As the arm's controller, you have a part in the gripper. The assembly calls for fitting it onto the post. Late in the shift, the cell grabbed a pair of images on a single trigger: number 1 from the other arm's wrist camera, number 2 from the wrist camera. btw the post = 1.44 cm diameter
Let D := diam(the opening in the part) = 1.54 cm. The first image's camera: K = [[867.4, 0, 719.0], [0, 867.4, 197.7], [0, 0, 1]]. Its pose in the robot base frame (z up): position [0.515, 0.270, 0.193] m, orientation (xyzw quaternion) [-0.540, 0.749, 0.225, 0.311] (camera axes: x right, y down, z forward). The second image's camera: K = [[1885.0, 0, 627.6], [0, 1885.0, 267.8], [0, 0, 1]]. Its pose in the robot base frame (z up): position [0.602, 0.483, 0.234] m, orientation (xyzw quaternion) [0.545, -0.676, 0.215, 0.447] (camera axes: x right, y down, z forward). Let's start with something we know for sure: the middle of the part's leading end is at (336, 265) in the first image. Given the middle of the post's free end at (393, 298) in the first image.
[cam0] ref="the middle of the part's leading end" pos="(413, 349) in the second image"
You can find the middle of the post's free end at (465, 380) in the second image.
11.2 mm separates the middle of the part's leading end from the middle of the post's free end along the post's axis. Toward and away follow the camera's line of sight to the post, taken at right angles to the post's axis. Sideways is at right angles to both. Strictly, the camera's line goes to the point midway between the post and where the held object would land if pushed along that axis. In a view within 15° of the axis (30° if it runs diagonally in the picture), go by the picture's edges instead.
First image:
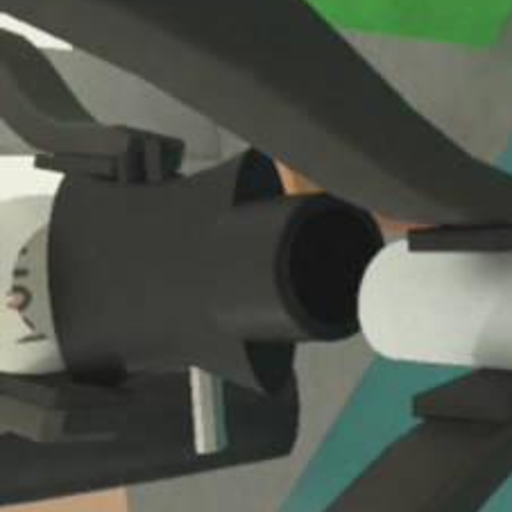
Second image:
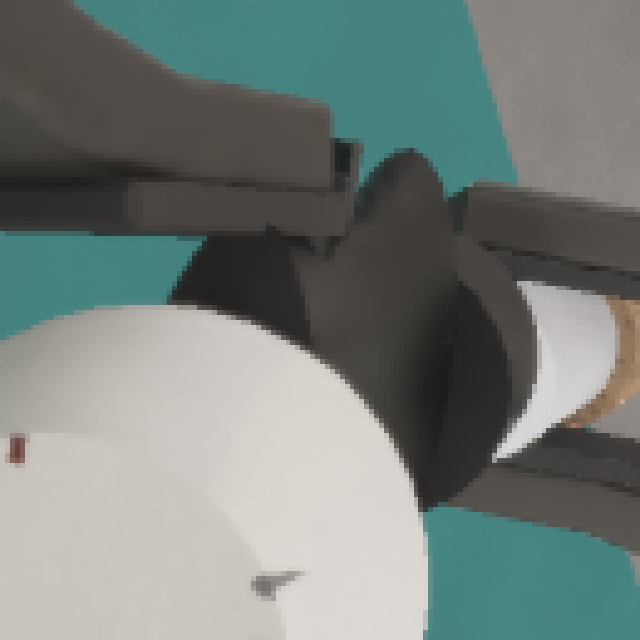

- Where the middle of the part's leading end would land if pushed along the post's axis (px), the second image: (454, 333)
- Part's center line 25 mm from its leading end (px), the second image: (322, 429)
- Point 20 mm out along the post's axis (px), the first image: (279, 292)
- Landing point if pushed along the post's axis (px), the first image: (402, 267)
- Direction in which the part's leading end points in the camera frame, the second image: [0.12, -0.16, 0.98]
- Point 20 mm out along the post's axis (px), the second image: (388, 418)
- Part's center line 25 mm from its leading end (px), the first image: (194, 273)
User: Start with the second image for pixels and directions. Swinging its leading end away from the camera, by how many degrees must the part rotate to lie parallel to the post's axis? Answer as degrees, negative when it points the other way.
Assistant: -2
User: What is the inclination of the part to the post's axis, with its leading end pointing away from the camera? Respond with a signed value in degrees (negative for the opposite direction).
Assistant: 2
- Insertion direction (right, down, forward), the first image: [0.91, -0.01, -0.42]
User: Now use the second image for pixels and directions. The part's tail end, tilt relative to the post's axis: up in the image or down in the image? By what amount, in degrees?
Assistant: 6° down
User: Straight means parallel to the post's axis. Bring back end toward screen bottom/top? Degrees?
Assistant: Toward screen top, 6°
